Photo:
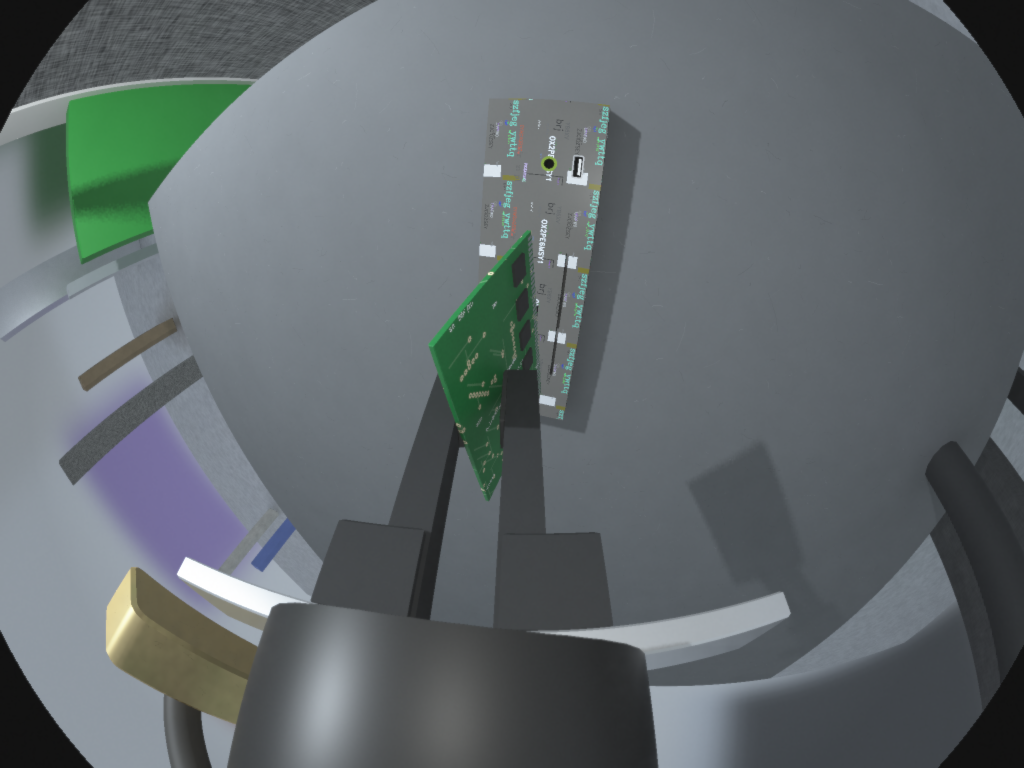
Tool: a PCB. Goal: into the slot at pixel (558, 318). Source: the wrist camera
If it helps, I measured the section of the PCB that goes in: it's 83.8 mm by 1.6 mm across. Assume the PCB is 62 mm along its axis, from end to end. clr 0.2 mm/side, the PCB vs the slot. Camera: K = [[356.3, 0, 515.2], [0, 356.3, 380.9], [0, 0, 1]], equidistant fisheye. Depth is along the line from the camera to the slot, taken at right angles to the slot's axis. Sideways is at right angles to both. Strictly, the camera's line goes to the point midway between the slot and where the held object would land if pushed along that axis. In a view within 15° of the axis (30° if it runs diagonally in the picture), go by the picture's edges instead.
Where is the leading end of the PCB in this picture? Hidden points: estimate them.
[535, 324]
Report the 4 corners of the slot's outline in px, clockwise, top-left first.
[565, 256], [568, 256], [552, 373], [549, 372]
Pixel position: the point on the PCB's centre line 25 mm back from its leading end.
[512, 364]
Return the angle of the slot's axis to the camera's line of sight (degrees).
22
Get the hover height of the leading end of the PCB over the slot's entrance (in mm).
76.4
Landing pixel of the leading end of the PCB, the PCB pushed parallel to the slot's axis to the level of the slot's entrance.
[562, 278]
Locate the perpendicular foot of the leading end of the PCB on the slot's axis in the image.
[531, 377]
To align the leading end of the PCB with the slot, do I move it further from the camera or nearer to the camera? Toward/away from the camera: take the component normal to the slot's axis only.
Further
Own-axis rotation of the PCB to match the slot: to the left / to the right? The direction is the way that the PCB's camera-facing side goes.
Right
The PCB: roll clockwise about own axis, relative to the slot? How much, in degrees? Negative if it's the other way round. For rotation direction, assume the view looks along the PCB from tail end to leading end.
-4
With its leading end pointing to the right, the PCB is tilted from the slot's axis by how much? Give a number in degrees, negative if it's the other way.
+1
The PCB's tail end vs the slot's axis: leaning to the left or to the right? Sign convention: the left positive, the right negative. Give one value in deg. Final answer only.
+1
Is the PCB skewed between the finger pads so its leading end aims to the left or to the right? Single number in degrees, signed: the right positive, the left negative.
+21
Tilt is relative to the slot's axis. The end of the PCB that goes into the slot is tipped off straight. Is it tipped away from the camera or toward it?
toward
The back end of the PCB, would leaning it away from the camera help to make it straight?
No
